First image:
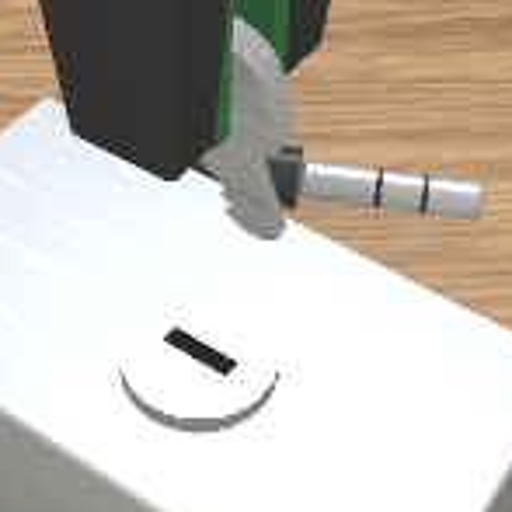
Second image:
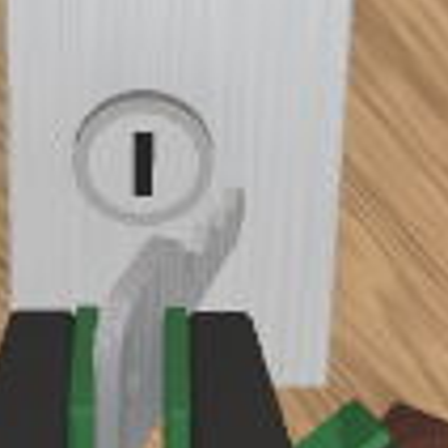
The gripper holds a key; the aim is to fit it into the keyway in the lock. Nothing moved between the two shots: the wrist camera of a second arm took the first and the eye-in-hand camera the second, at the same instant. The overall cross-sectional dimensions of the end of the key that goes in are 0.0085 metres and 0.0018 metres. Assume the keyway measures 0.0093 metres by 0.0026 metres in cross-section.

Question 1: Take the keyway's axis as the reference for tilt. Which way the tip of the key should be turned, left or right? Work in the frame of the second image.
It should be turned to the left.
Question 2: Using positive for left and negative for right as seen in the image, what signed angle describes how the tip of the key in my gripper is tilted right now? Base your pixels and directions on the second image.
-20°
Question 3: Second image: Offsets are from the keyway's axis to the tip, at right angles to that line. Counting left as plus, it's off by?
-11.9 mm
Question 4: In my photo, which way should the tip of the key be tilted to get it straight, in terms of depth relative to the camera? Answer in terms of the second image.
Toward the camera
